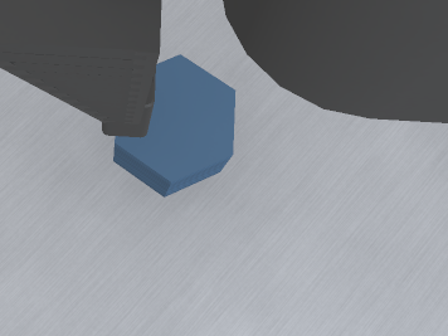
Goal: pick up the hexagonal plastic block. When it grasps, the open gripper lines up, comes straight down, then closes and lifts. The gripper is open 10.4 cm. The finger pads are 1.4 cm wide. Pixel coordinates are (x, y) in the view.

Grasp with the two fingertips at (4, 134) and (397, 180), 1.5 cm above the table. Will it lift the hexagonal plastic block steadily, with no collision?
Yes.
